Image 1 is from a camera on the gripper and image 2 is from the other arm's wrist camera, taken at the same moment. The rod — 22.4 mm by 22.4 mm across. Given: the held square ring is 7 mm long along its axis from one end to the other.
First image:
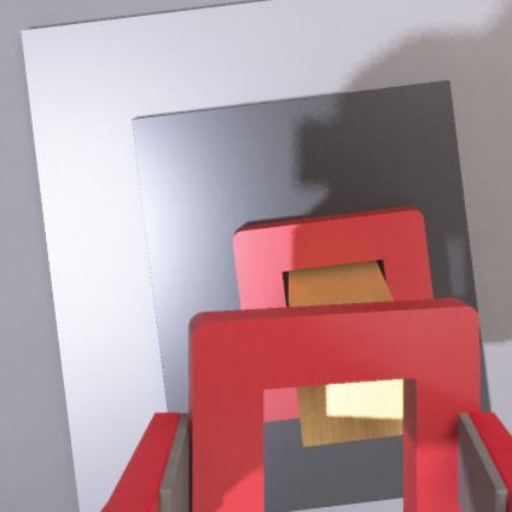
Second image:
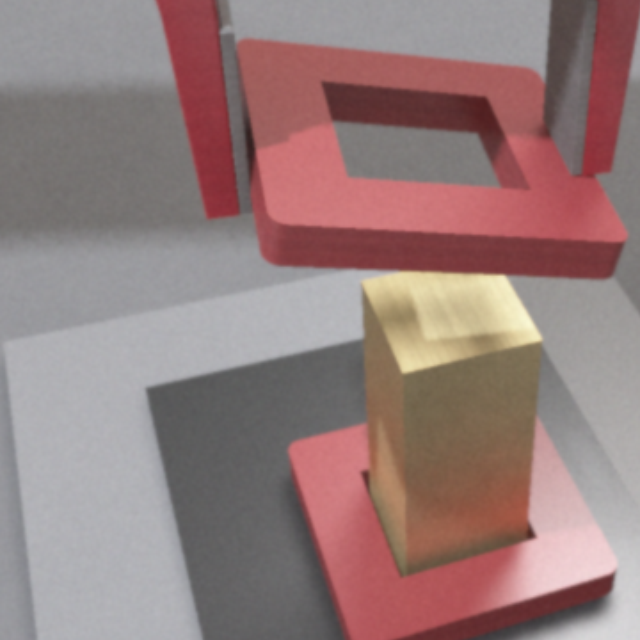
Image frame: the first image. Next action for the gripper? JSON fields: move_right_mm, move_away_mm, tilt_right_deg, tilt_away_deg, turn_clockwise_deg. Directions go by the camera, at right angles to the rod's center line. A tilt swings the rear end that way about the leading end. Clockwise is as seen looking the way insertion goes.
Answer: {"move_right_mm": 5.8, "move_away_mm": 0.1, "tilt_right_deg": -12, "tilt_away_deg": -1, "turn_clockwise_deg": -7}

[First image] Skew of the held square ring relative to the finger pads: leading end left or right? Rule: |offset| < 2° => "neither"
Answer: left

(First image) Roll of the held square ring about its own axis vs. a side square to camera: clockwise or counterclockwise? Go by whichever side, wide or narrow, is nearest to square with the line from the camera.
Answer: clockwise

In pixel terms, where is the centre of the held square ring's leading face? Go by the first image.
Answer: (330,447)

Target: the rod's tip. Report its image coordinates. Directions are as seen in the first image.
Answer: (352,383)

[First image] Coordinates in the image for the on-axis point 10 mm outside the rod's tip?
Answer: (356,402)

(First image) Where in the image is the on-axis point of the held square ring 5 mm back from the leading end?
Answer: (339,459)

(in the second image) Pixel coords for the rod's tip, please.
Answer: (449,309)

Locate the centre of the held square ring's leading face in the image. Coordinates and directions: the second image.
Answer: (413,173)

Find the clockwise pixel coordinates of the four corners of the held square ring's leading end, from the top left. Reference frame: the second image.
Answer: (230,75), (525,103), (618,282), (262,267)

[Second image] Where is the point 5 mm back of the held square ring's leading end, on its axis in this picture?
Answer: (420,143)

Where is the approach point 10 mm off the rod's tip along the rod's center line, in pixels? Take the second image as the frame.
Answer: (450,260)

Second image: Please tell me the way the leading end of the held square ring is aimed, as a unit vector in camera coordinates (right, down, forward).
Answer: [-0.24, 0.80, 0.54]

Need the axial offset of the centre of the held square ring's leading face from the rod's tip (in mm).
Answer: 28 mm

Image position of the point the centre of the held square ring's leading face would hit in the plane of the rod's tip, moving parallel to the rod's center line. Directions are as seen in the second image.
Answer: (414,318)

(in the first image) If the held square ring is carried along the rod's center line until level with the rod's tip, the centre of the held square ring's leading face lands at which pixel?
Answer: (323,387)

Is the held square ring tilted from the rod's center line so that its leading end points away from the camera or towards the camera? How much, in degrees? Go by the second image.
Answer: towards, 4°

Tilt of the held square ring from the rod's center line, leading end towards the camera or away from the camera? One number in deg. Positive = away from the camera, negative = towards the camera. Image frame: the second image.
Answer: -4
